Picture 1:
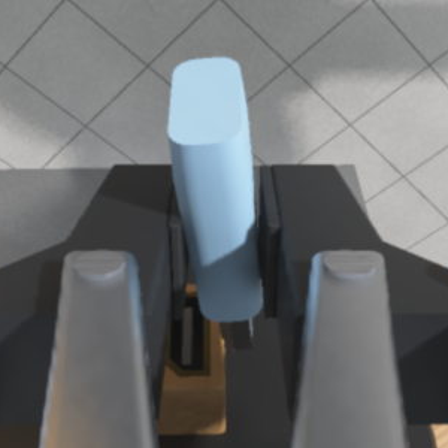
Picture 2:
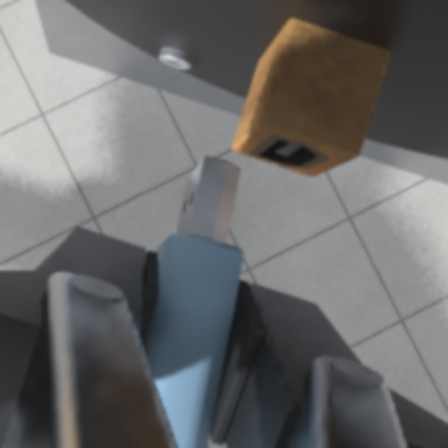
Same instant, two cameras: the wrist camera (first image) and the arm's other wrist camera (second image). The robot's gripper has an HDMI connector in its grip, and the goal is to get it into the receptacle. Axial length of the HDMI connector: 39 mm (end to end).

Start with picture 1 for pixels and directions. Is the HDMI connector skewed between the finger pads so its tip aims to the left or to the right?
right
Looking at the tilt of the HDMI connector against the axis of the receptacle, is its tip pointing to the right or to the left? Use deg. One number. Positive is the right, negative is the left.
+6
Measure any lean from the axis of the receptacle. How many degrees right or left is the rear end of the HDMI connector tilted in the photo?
6° left.
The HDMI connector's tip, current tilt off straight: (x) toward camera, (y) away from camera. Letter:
y
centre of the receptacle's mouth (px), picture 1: [186, 331]
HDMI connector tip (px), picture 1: [236, 311]
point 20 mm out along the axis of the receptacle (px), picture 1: [181, 237]
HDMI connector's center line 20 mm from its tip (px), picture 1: [223, 220]
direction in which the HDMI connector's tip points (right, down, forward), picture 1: [0.10, 0.68, 0.72]
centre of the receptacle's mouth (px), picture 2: [288, 154]
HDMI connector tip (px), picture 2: [214, 171]
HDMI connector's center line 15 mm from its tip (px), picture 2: [188, 298]
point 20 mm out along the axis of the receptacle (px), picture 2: [237, 319]
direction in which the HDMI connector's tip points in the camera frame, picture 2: [0.20, -0.97, 0.16]
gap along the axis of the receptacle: 0.5 cm
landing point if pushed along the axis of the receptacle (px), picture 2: [226, 133]
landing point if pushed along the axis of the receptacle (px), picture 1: [236, 331]
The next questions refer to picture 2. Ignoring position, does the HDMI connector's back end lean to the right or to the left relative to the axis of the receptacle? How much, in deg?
right, 6 degrees
